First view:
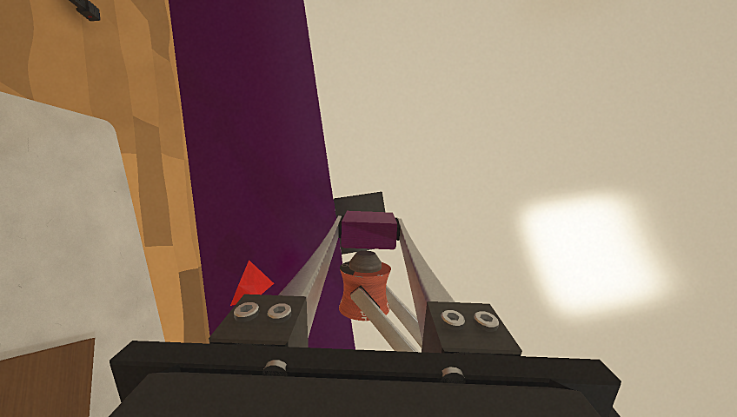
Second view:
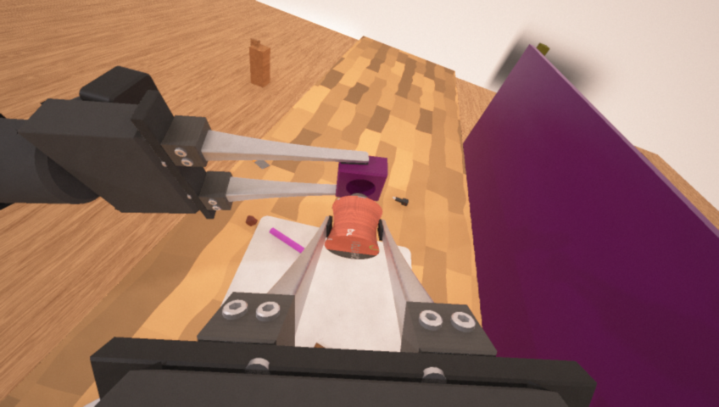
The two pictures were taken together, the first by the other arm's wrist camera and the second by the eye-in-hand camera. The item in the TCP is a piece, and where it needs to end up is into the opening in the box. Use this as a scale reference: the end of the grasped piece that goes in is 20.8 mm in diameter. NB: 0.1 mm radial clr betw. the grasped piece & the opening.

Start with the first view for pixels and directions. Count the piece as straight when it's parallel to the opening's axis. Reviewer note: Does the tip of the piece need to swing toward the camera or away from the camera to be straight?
The tip needs to swing 5° toward the camera.

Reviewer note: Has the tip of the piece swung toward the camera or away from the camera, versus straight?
The tip has swung 5° away from the camera.

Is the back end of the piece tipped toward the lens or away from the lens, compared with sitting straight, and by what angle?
Toward the lens, 5°
